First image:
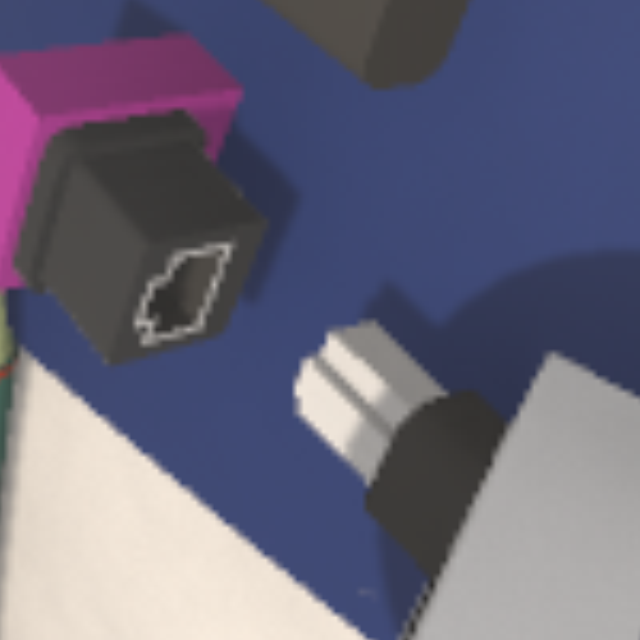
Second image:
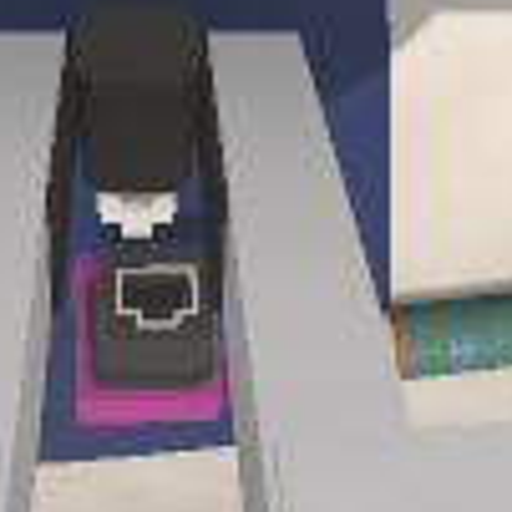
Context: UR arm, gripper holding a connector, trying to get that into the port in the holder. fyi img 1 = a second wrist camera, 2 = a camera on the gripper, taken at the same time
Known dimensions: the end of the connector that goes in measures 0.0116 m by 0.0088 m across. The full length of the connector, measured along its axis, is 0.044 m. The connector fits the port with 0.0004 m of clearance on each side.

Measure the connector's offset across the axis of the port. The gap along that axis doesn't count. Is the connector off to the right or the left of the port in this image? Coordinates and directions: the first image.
The right
